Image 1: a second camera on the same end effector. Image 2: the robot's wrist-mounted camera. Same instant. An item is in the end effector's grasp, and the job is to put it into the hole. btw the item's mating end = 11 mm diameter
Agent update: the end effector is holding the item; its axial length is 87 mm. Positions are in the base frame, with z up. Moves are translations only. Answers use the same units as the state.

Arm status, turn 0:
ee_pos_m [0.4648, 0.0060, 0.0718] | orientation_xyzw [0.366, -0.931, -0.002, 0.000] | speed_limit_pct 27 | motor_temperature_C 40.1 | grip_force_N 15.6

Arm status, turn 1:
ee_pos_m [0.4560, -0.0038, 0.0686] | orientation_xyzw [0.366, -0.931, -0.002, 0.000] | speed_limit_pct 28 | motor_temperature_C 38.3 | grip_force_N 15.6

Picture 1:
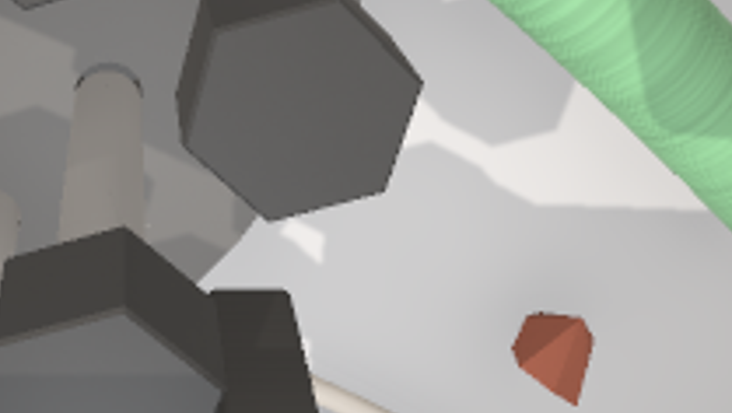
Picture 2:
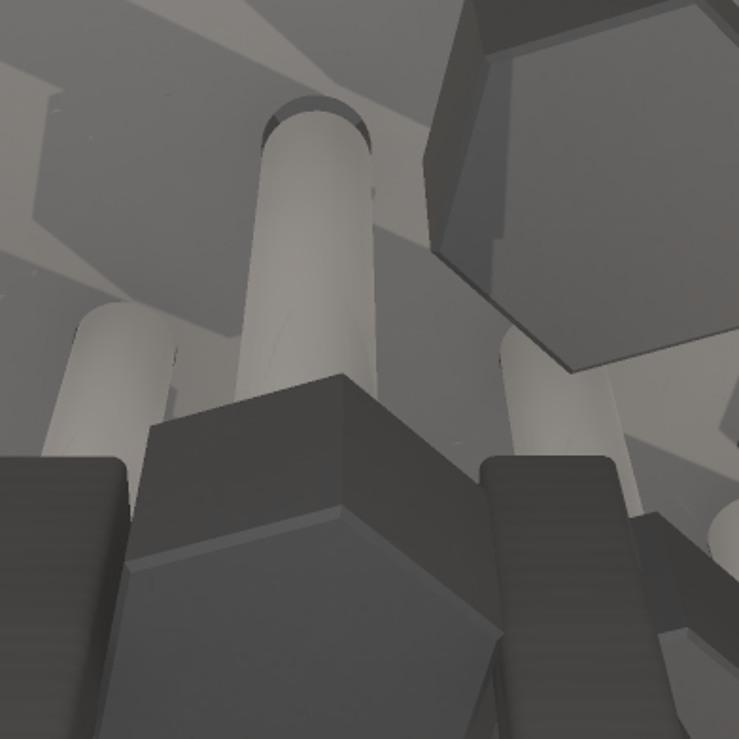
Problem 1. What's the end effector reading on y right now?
-0.0038
